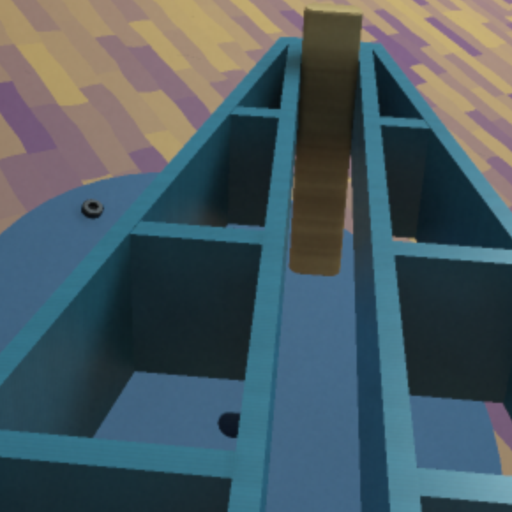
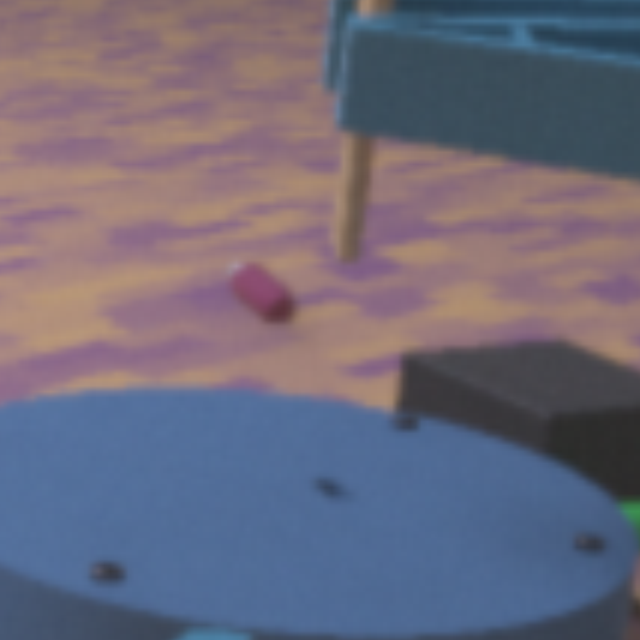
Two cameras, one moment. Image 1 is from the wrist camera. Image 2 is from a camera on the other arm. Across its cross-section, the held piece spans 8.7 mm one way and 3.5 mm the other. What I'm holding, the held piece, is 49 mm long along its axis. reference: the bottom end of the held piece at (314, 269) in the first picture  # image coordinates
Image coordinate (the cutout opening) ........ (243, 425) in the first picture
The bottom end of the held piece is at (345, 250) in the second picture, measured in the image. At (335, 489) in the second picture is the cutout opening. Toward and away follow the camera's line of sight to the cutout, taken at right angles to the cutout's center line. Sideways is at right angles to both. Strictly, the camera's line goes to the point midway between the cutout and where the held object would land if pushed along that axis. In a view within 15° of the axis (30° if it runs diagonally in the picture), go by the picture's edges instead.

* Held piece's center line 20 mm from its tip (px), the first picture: (321, 170)
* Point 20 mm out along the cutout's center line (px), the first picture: (280, 356)
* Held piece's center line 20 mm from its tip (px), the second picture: (360, 133)
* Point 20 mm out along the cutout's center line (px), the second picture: (350, 367)
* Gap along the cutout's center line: 38.5 mm
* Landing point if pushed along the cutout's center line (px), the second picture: (316, 490)
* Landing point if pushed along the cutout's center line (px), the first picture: (241, 409)
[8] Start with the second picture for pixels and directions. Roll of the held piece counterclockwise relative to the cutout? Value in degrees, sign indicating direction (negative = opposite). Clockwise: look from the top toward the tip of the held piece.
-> -14.9
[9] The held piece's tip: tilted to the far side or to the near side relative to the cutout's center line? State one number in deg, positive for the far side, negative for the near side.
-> 18.1
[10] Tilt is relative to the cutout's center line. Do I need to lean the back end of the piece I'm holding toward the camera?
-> No.
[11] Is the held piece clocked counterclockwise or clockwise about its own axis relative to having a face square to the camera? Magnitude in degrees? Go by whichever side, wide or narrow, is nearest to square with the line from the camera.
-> Hard to tell from this view: probably between 11.0° clockwise and 37.0° counterclockwise. A closer look or another angle would help.
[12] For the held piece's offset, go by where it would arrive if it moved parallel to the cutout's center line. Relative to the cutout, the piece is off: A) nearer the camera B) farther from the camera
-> A
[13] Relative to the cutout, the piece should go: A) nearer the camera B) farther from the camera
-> B
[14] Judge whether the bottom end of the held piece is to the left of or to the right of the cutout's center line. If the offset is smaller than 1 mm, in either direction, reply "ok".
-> Left
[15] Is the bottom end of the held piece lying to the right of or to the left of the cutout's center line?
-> Left
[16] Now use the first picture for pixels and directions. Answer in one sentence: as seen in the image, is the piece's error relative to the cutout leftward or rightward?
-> Its error is leftward.
